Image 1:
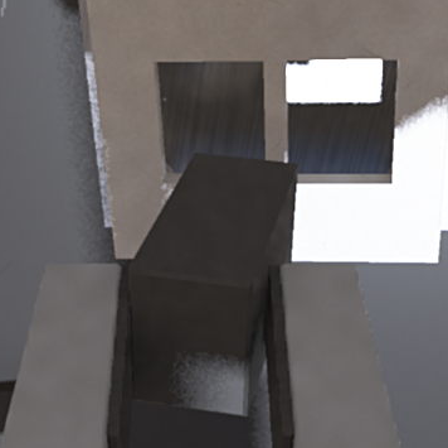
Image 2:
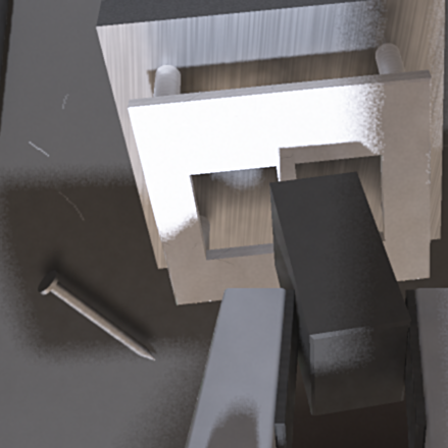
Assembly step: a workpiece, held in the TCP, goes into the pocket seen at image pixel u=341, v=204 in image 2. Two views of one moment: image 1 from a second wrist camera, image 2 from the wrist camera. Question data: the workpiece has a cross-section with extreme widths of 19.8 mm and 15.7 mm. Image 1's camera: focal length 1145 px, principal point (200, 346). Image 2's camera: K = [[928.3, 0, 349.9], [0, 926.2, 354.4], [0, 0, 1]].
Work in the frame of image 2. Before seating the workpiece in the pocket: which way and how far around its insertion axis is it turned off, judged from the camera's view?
clockwise 3°
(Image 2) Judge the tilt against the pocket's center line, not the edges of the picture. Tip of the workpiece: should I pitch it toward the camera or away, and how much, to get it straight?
Away, 5°
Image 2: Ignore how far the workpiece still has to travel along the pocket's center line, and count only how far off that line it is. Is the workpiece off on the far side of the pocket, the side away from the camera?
No
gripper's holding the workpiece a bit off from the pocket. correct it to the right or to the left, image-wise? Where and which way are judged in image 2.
to the right
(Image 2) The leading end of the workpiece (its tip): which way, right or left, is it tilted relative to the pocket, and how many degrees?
Left, 6°
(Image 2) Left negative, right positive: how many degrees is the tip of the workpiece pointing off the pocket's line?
-6°
